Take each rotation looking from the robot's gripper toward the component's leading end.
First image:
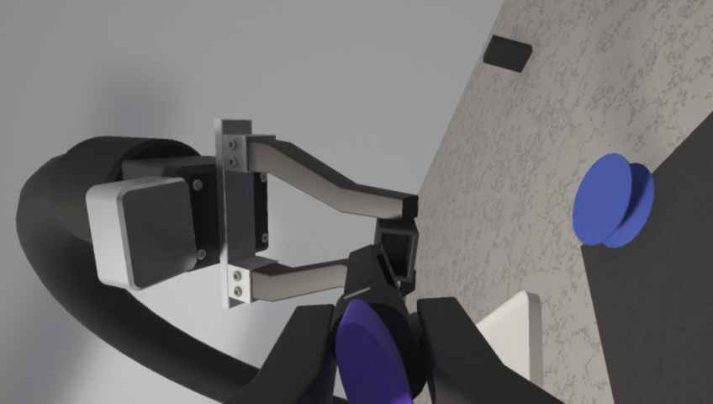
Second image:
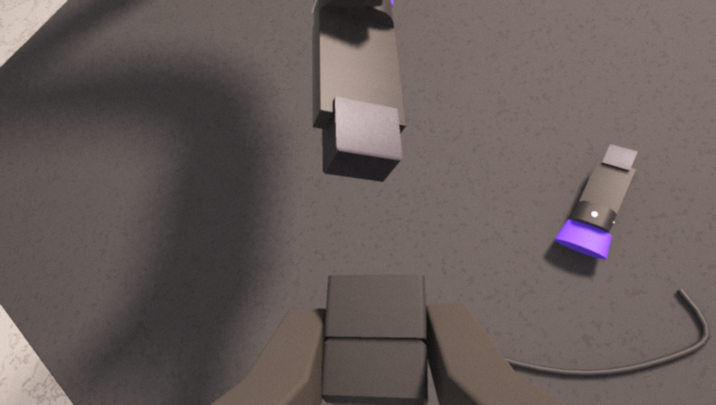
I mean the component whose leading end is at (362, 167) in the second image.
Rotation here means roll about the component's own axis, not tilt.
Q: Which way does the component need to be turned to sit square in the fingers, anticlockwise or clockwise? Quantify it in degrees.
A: 18.4° clockwise
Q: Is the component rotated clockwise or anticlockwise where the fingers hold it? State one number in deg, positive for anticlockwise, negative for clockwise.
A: 18.4
